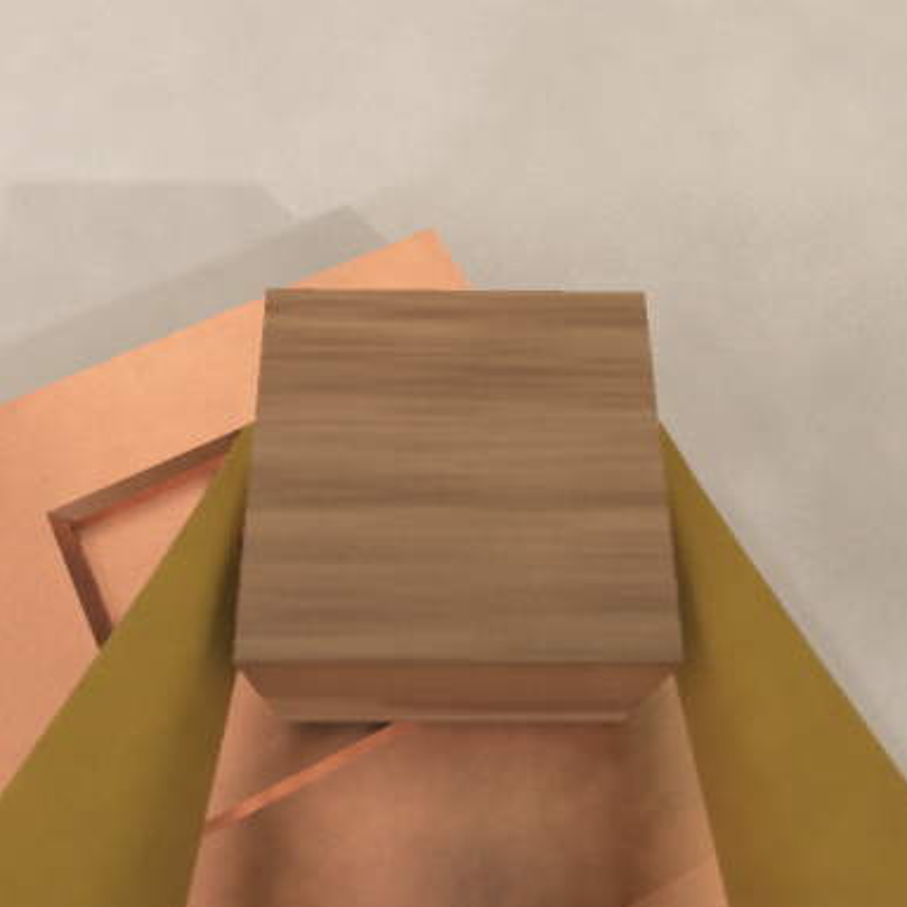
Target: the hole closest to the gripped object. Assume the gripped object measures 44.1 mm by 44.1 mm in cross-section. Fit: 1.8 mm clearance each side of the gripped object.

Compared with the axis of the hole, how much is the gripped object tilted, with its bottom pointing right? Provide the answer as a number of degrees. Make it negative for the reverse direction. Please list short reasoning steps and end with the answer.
Bottom at (451,562)
30 mm back along its center line: (457,467)
If it were straight, that would be at (454,469)
The difference has a component of 3.6 px right
At about 9.13 px/mm, that's 3.6 / 9.13 = 0.4 mm
Its upper end leans asin(0.4 / 30) = 1° that way, so its bottom points left
Answer: -1
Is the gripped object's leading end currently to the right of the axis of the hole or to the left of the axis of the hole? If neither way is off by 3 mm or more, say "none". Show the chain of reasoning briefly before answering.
Bottom at (451,562), hole at (283,585)
Gap along the axis ≈ 1.7 mm
Pushed straight in, it lands at (450,566)
Its miss has a component of 167.8 px right
Scale that way ≈ 7.16 px/mm
Offset = 167.8 / 7.16 = 23.4 mm
Answer: right
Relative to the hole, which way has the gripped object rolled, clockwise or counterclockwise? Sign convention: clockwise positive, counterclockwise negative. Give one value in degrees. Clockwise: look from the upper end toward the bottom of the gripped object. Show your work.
Across its bottom, its midline runs from (292,562) to (608,563)
Matched to the hole, that would run from (306,633) to (586,496)
So it's rolled about 27° clockwise
Answer: 27
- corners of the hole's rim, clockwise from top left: (63,518), (363,386), (515,656), (185,828)
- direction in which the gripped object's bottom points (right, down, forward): [-0.02, 0.39, 0.92]
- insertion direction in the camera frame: [-0.01, 0.38, 0.92]
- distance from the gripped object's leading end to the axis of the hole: 23.6 mm
